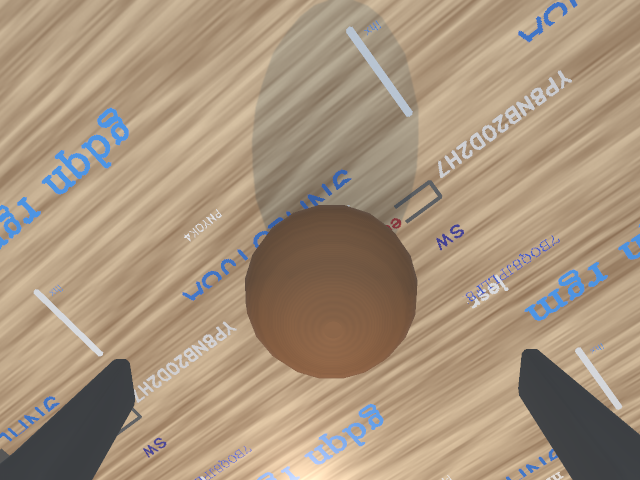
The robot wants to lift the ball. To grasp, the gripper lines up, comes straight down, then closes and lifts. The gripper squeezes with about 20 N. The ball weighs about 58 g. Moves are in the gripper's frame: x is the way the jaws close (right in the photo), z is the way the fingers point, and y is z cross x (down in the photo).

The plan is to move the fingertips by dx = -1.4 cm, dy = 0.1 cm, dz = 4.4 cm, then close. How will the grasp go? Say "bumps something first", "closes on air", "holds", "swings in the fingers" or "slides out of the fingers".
holds

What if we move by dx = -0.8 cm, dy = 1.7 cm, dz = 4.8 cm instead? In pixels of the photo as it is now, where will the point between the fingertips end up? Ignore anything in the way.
[301, 344]

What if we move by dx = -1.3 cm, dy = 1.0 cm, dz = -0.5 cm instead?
[271, 427]

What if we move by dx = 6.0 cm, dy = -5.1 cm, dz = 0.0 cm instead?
[604, 156]

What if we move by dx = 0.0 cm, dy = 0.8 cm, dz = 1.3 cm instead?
[325, 377]
